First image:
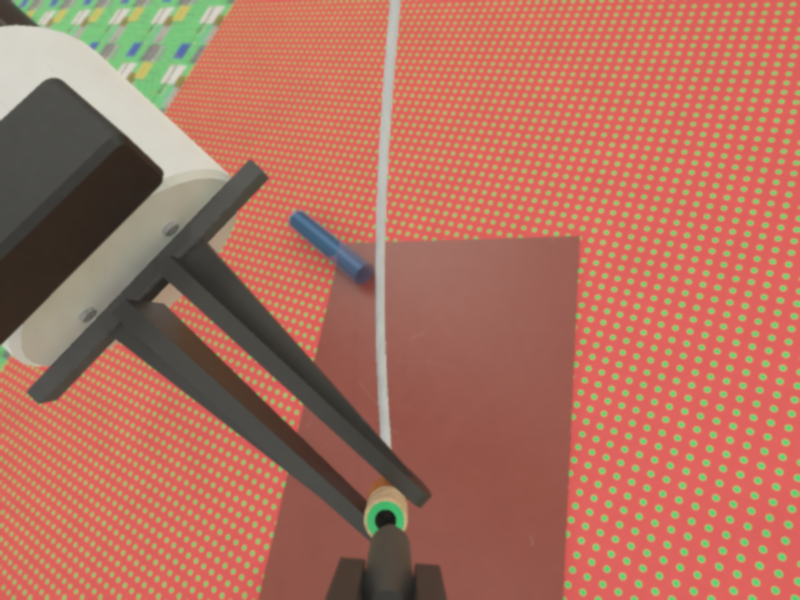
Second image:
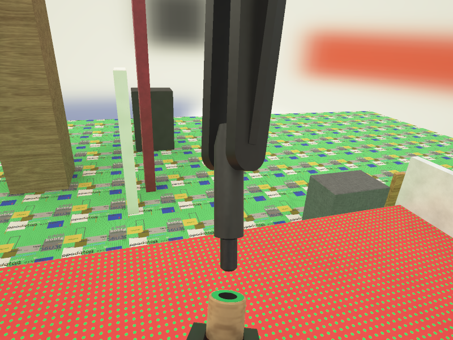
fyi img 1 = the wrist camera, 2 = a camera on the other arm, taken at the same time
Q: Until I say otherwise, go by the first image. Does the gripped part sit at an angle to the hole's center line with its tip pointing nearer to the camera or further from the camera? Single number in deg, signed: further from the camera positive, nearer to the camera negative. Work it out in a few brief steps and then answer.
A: Tip at (390, 534)
30 mm back along its center line: (388, 575)
If it were straight, that would be at (385, 590)
The difference has a component of 15.3 px nearer to the camera
At about 5.21 px/mm, that's 15.3 / 5.21 = 2.9 mm
Its rear end leans asin(2.9 / 30) = 6° that way, so its tip points further from the camera
Answer: +6
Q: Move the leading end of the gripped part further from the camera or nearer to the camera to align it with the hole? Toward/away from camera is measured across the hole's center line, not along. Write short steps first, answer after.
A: The first image: tip at (390, 534), hole at (385, 520)
The second image: tip at (228, 269), hole at (227, 295)
Let g be the gap along the axis, d the offset away from the first image's camera, and s the offset to the right in the first image
s ≈ 1.6 mm
In the first image it looks 3.1 mm out along the axis: 0.32 g + 0.95 d - 0.02 s = 3.1
In the second image it looks 7.8 mm out along the axis: 0.94 g + 0.2 d + 0.27 s = 7.8
Solving: g = 7.7 mm, d = 0.7 mm
Answer: Nearer
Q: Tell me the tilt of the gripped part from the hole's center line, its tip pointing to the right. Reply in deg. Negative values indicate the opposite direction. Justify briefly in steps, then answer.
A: Tip at (390, 534)
30 mm back along its center line: (388, 575)
If it were straight, that would be at (385, 590)
The difference has a component of 1.4 px to the right
At about 5.01 px/mm, that's 1.4 / 5.01 = 0.3 mm
Its rear end leans asin(0.3 / 30) = 1° that way, so its tip points to the left
Answer: -1
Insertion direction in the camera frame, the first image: [0.01, 0.08, 1.00]
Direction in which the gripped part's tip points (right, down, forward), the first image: [-0.01, 0.17, 0.98]
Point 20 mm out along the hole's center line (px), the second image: (233, 232)
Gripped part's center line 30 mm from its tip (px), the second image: (228, 177)
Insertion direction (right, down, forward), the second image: [-0.09, 0.99, -0.06]
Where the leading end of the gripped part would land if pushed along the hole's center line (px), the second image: (226, 293)
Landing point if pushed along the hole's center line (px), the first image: (391, 524)
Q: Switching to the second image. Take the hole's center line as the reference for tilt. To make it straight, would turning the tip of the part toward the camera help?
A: Yes
